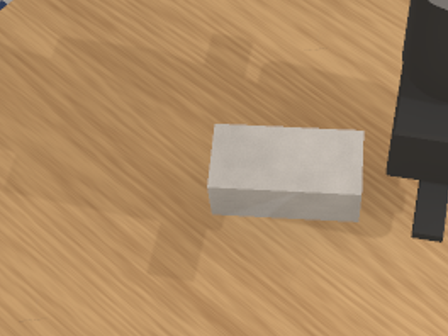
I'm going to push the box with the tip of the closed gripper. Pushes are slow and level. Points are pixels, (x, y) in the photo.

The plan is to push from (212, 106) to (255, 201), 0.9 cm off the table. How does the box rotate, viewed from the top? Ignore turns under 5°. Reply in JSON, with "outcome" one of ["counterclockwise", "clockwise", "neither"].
{"outcome": "counterclockwise"}
